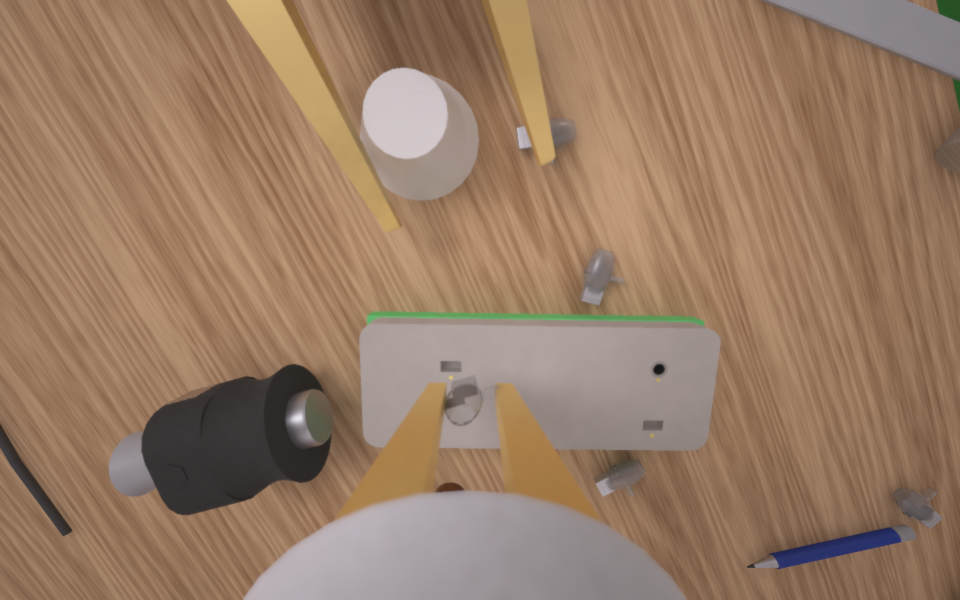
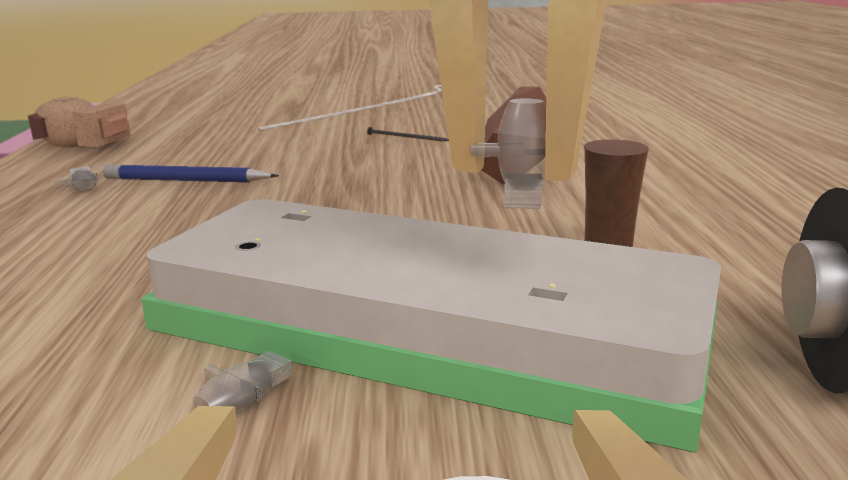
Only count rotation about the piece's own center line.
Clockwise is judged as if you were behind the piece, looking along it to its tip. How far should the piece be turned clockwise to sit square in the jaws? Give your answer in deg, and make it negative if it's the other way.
18
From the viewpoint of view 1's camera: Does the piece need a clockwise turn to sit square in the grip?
yes
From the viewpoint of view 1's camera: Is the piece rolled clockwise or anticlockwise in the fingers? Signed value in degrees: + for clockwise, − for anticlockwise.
-18
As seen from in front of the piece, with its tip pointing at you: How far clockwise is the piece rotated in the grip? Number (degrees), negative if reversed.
18
